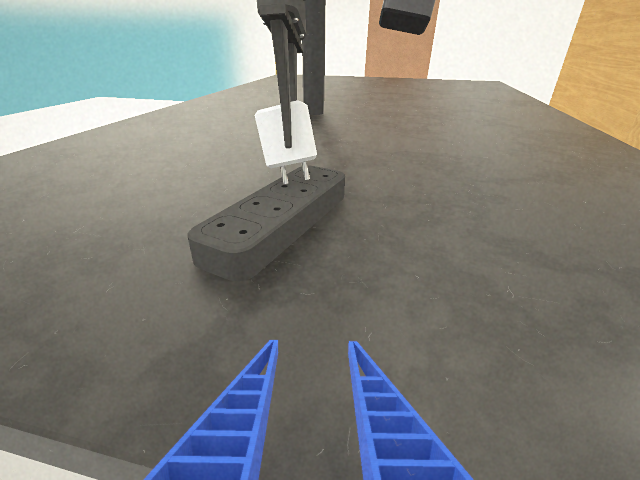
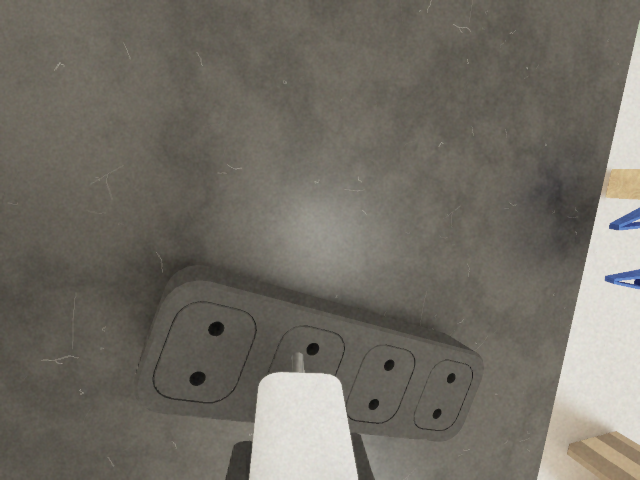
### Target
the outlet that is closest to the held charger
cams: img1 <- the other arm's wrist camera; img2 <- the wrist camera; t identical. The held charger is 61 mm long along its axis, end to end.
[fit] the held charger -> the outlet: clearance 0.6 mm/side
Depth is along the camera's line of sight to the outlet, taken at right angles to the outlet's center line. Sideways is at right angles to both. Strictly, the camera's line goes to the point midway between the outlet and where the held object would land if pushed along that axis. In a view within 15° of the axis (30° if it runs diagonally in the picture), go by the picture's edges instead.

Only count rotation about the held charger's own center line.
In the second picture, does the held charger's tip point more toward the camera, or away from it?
Away

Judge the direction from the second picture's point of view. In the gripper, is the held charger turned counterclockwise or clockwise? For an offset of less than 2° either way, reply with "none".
Clockwise
